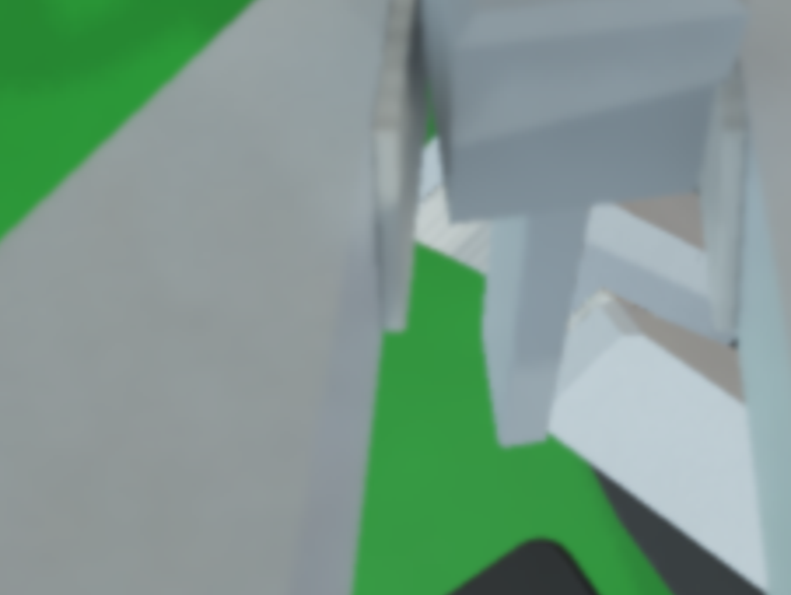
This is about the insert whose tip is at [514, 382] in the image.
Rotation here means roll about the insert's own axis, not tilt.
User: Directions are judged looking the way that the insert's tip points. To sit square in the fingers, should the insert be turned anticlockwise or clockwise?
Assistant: clockwise
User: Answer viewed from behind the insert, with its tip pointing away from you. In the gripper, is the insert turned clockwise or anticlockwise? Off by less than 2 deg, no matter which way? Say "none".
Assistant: anticlockwise
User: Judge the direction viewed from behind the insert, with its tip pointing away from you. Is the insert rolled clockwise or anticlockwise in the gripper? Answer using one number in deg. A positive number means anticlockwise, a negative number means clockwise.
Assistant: 10
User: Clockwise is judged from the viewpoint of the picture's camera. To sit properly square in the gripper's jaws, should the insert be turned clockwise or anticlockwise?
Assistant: clockwise
